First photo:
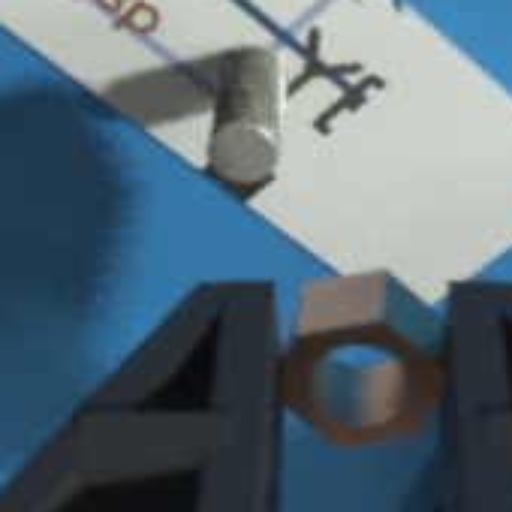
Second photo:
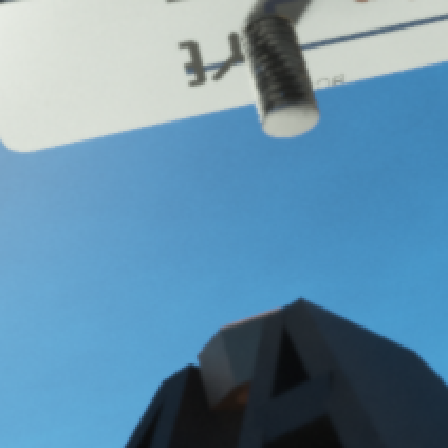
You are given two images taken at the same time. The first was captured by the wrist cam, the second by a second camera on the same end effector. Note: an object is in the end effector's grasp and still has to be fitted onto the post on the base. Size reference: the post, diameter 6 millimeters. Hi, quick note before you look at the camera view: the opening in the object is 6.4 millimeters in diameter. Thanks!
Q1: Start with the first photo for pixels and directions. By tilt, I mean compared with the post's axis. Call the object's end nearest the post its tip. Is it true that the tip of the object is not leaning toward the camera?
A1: Yes
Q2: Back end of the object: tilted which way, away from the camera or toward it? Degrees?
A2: Toward the camera, 4.0°
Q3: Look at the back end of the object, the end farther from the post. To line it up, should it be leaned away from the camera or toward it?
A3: Away
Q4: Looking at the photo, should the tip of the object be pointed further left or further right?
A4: It should be pointed further left.
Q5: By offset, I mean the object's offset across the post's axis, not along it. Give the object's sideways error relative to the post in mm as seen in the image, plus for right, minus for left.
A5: +10 mm
